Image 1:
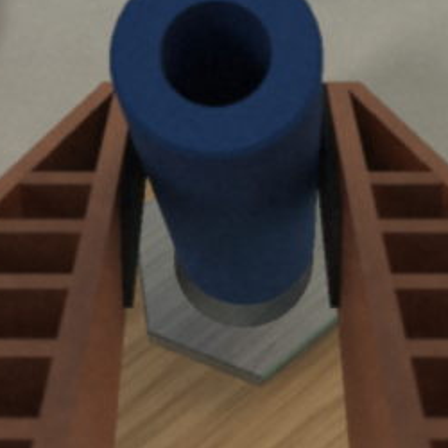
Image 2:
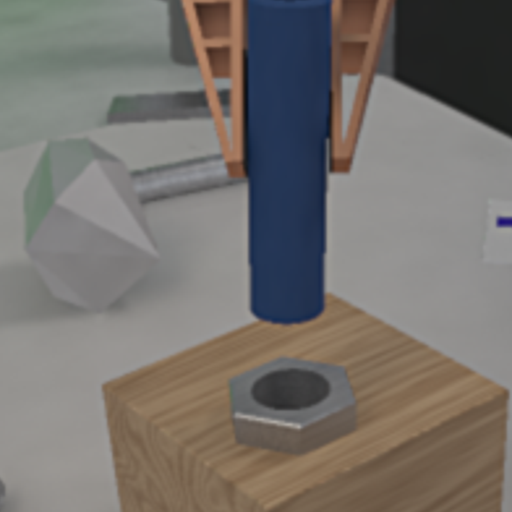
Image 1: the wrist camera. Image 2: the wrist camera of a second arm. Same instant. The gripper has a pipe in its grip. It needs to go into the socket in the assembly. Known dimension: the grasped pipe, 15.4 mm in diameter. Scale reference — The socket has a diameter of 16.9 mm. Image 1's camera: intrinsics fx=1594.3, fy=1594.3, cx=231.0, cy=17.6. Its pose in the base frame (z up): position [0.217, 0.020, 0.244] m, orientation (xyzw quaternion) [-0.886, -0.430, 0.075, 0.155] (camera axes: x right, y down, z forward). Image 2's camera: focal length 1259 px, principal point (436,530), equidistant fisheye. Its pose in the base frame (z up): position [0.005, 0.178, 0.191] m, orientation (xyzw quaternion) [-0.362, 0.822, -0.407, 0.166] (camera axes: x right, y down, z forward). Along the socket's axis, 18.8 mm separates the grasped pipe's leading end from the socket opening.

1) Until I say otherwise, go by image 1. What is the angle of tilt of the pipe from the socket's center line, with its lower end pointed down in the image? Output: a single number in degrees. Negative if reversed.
-1

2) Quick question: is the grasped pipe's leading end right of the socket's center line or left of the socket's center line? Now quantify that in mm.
0 mm

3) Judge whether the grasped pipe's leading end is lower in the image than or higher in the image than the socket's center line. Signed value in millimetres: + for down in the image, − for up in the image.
1

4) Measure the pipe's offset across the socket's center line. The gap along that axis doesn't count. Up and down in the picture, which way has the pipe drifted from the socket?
Down

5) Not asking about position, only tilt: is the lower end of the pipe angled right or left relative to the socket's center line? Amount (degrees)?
Right, 2 deg

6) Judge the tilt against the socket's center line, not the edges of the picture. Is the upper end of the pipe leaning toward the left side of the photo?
Yes
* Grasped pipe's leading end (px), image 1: (244,234)
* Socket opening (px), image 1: (243,257)
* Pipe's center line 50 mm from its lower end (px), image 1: (224,109)
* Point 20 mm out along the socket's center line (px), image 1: (244,220)
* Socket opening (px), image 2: (290,389)
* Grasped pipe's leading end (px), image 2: (287,307)
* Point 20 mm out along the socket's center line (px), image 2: (286,304)
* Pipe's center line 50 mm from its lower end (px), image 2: (288,70)
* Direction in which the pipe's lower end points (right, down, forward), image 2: [-0.06, 0.80, 0.60]
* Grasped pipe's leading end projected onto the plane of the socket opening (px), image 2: (290,386)
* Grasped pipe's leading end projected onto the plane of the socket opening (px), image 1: (243,267)
